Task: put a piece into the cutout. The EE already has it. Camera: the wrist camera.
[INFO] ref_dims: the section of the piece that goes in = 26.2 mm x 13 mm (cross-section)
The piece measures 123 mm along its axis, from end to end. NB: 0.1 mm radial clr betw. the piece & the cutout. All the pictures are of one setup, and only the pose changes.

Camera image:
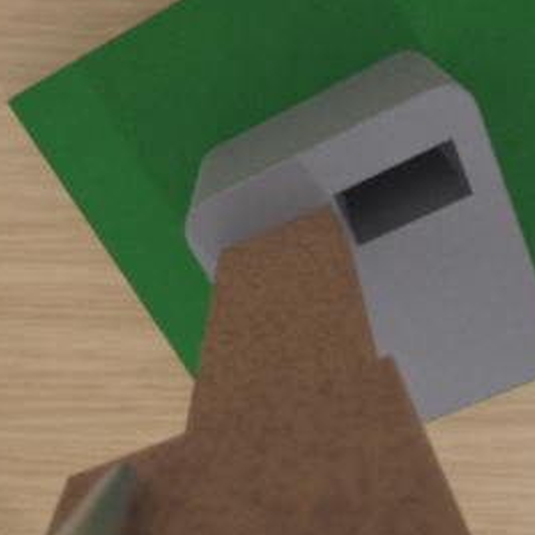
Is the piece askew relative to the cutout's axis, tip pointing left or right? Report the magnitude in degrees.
0 degrees
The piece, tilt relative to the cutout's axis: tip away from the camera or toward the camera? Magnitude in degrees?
away, 2 degrees
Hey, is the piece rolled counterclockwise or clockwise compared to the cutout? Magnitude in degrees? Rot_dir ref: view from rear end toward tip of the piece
clockwise, 2 degrees
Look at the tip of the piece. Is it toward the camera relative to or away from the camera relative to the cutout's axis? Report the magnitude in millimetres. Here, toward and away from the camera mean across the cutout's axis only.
away, 5.5 mm
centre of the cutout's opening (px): [403, 194]
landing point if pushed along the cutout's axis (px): [286, 251]

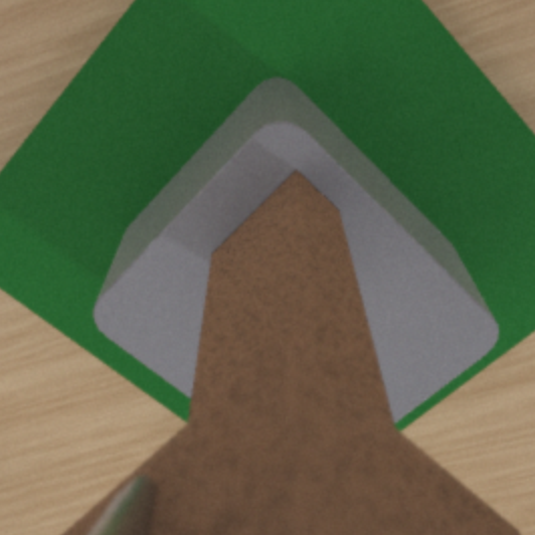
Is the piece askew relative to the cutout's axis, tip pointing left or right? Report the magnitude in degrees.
0 degrees
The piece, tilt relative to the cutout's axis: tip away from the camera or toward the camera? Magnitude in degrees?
0 degrees
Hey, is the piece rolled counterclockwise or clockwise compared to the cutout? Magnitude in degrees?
0 degrees
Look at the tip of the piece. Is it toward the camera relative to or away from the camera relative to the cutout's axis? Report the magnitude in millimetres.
0.0 mm
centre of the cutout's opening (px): [274, 232]
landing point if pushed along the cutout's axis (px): [274, 232]

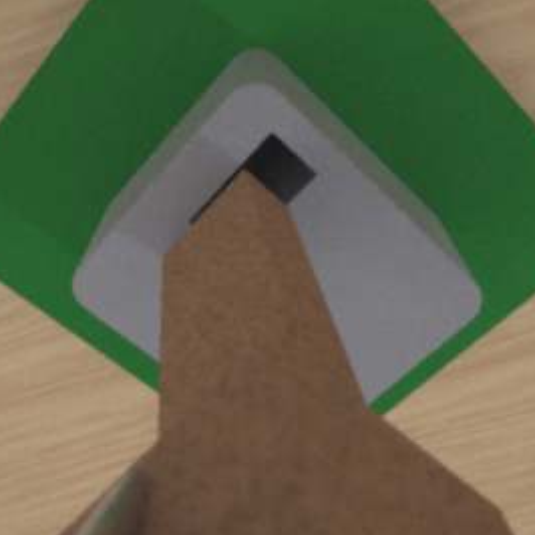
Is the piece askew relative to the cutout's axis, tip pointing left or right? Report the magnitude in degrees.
left, 6 degrees
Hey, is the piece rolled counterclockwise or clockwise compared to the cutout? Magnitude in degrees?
clockwise, 1 degree
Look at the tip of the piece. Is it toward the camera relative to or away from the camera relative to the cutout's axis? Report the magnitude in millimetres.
away, 7.0 mm
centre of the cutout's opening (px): [252, 198]
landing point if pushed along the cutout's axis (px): [225, 227]

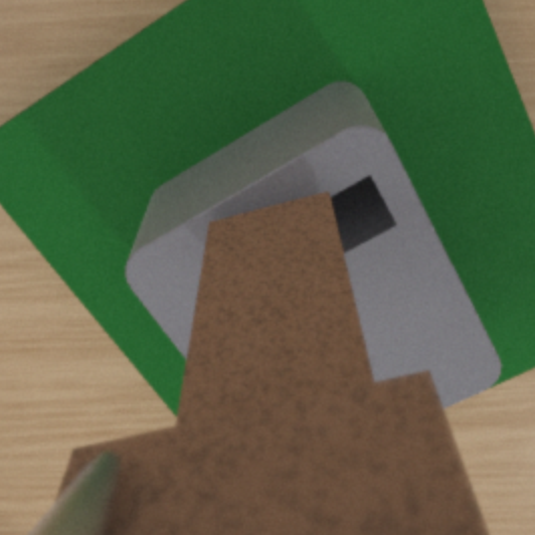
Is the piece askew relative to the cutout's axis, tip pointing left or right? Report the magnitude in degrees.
0 degrees
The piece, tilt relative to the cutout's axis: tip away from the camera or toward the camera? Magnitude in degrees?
0 degrees
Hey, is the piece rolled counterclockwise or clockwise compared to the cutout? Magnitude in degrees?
clockwise, 16 degrees
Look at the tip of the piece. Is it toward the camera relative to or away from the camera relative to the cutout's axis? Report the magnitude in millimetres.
toward, 1.9 mm
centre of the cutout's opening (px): [329, 229]
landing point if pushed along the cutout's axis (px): [275, 229]
